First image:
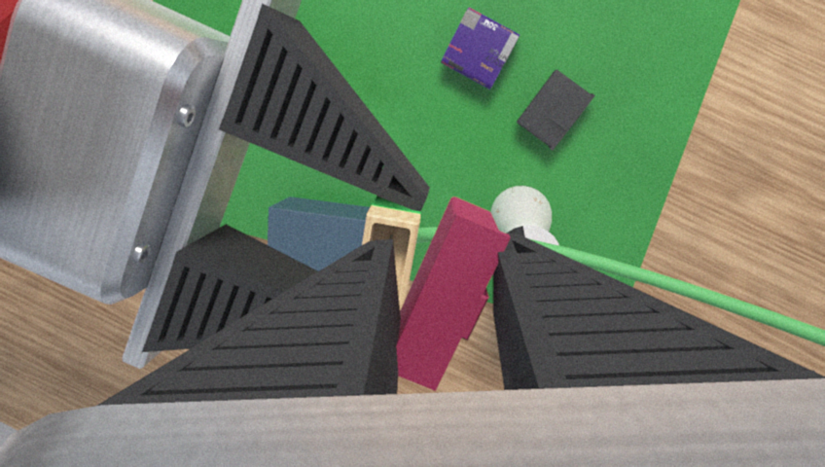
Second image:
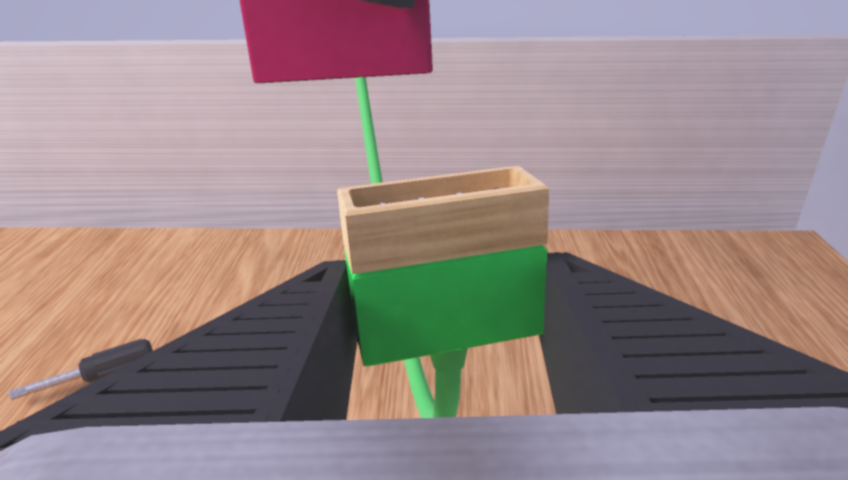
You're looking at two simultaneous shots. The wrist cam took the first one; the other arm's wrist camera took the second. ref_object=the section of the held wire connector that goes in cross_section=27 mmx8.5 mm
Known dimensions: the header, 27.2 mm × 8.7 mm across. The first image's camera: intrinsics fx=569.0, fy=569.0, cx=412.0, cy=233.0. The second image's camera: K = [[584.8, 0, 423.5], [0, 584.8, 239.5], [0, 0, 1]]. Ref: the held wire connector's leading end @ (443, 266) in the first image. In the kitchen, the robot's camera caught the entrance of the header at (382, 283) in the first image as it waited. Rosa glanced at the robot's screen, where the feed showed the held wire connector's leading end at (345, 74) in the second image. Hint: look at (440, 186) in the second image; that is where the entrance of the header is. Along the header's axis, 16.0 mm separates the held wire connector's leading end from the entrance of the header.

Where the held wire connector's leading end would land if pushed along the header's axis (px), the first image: (442, 244)

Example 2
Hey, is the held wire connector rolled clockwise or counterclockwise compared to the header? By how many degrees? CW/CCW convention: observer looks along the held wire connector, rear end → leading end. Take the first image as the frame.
Clockwise, 13.2 degrees

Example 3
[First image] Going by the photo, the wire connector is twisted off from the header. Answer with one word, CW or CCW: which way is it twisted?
CW

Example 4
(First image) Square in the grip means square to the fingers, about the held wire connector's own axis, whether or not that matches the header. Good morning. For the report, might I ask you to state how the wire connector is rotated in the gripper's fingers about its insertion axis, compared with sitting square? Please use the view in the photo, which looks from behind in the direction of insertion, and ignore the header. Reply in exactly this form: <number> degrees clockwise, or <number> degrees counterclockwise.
26.6 degrees clockwise
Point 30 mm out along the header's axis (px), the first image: (366, 339)
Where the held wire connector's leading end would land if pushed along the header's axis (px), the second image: (356, 173)

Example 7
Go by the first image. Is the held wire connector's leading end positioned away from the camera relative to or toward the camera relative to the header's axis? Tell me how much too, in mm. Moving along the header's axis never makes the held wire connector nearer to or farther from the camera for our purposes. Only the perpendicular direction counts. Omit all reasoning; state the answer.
Toward, 10.7 mm

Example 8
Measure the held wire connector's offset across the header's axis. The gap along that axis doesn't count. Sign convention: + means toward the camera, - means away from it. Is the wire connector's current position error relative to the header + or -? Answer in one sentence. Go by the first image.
The error is +.

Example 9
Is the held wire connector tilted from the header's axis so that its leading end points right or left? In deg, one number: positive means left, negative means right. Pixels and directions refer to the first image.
0.0
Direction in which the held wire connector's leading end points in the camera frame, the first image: [0.04, -0.24, 0.97]
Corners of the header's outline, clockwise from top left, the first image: (372, 221), (411, 228), (391, 340), (354, 334)
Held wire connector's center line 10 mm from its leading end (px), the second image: (338, 5)

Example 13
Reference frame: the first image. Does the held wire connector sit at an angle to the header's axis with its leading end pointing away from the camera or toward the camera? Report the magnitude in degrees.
0.0 degrees
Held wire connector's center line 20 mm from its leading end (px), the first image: (445, 304)
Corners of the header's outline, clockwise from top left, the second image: (347, 189), (514, 168), (535, 184), (354, 208)

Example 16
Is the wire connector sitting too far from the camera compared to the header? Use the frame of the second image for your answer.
Yes

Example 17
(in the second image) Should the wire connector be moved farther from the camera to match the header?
No
